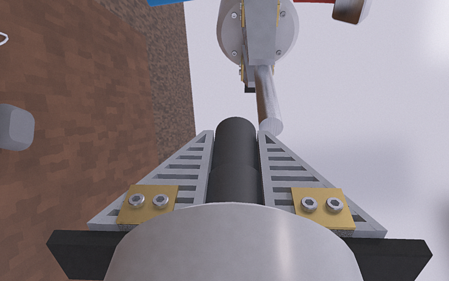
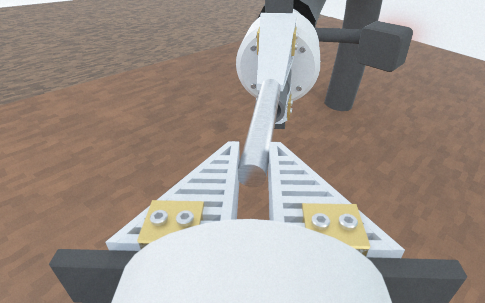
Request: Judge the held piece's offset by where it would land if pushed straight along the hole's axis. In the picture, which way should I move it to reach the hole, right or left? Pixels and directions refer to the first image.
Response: left
